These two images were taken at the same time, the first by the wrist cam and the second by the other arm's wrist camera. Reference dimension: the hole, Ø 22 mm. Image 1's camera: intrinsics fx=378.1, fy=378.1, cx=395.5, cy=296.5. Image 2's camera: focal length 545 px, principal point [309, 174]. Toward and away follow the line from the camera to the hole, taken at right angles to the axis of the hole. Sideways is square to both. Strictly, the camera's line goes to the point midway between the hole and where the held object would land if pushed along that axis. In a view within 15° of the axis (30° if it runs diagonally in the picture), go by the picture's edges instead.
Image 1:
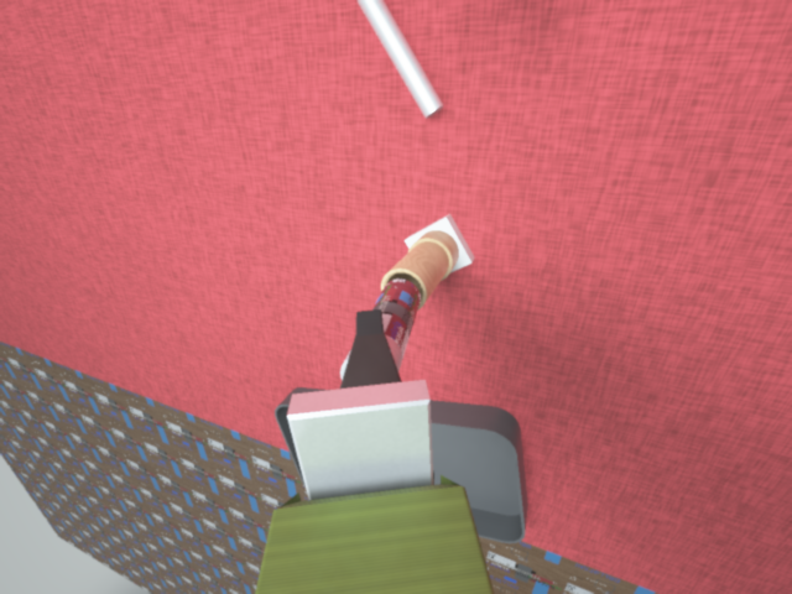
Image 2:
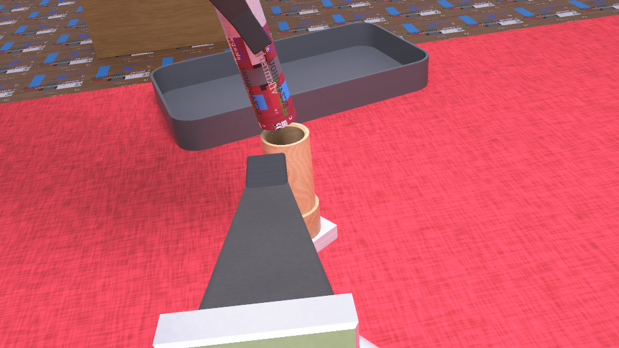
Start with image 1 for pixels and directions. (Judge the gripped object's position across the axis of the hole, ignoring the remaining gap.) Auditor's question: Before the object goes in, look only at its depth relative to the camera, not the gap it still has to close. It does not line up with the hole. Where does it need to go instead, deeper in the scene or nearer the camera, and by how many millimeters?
Deeper in the scene, 3.6 mm

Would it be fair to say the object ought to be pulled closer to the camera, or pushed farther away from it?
pushed

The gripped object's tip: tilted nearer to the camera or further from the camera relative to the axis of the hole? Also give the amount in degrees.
7° further

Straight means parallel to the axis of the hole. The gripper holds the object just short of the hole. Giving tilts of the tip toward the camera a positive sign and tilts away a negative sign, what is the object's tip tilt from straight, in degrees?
-7°

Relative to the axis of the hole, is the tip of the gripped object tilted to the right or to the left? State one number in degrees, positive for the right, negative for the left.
-8

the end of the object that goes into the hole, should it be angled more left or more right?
right
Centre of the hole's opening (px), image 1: [403, 291]
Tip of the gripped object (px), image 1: [401, 296]
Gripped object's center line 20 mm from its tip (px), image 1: [393, 314]
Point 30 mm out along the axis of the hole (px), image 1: [381, 316]
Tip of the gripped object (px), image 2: [278, 119]
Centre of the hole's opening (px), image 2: [284, 134]
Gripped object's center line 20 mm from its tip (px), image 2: [266, 88]
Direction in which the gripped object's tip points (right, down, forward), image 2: [0.26, 0.77, 0.58]
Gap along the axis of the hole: 10.7 mm
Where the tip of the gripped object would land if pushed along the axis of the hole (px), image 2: [280, 136]
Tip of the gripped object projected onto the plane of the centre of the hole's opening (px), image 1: [408, 288]
